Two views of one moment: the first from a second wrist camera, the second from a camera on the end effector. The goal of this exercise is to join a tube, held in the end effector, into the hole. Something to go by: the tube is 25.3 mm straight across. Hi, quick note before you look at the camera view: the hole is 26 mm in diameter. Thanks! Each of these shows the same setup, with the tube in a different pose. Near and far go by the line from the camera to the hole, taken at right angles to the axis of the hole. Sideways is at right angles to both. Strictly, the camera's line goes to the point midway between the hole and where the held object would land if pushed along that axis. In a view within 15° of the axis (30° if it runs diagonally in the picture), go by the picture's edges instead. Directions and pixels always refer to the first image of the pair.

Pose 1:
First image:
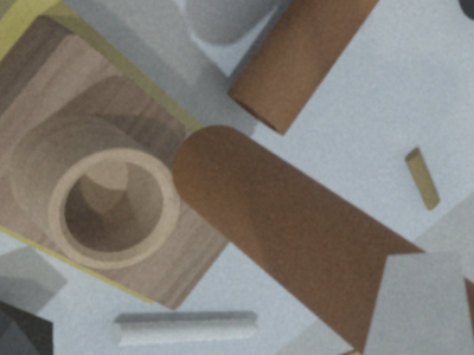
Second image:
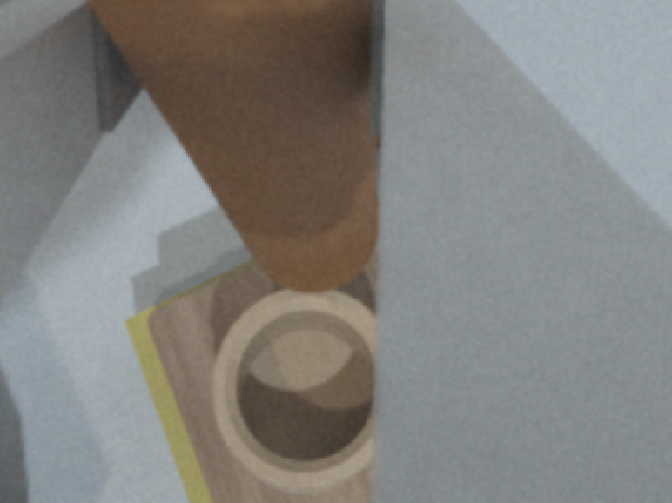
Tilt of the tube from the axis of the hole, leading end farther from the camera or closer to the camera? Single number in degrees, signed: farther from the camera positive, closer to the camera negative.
5
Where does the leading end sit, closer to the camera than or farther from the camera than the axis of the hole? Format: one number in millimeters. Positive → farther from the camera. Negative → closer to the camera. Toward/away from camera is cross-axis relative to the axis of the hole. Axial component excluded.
11.7
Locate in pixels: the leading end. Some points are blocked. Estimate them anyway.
(216, 169)

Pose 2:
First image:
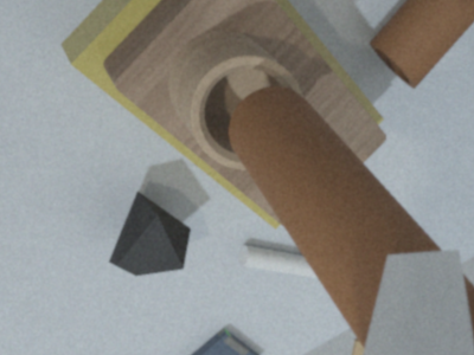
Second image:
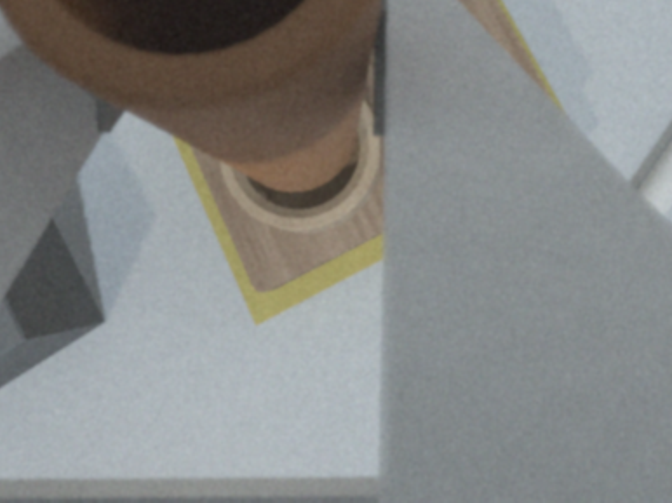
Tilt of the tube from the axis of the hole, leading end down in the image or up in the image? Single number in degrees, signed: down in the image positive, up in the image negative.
-3
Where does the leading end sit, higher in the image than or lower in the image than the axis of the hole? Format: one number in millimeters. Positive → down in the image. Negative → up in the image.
-0.2
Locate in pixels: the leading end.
(273, 130)

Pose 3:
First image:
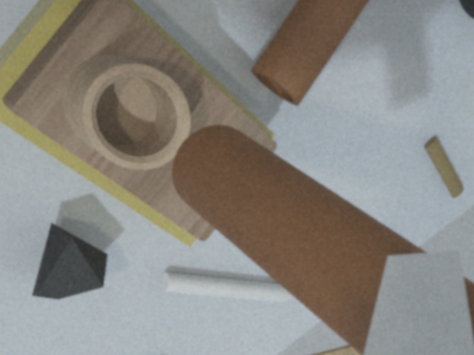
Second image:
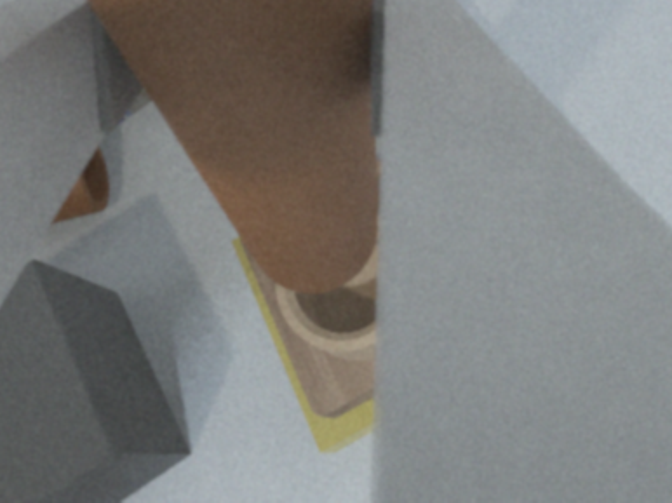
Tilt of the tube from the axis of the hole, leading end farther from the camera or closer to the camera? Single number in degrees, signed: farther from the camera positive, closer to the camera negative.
-6
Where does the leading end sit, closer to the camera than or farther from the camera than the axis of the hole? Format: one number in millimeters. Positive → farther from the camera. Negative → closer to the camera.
3.7
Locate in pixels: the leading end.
(216, 169)

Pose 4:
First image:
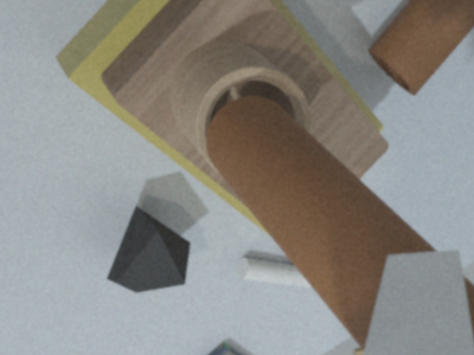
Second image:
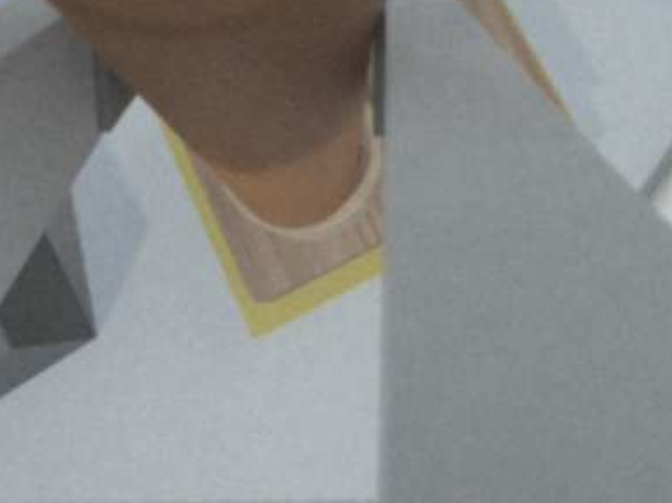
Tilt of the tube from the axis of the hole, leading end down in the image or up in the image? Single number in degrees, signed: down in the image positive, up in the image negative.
-2
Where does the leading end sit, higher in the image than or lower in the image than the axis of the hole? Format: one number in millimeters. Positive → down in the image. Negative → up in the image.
0.4
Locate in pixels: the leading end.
(250, 140)

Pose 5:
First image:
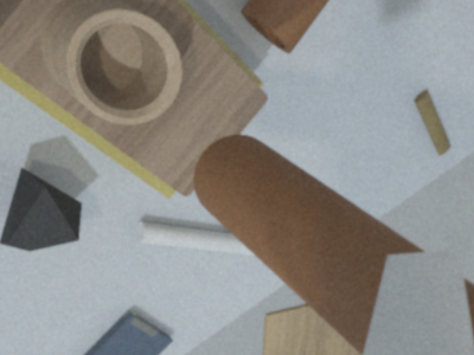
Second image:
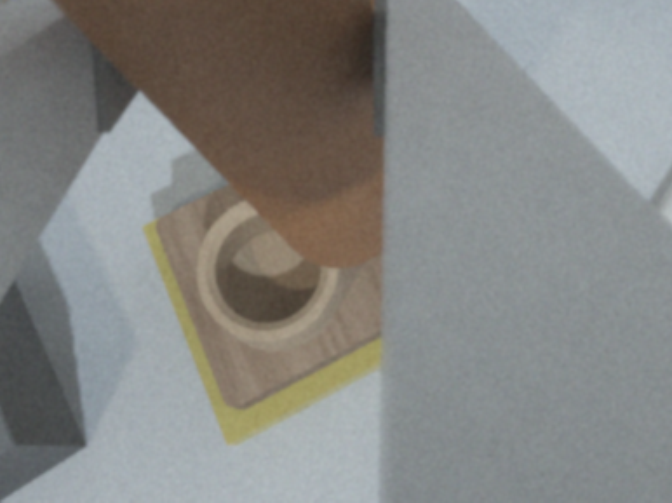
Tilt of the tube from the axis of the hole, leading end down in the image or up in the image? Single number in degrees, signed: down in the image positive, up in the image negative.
3
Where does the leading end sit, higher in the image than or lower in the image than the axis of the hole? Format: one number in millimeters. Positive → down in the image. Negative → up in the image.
18.9
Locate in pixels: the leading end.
(237, 178)
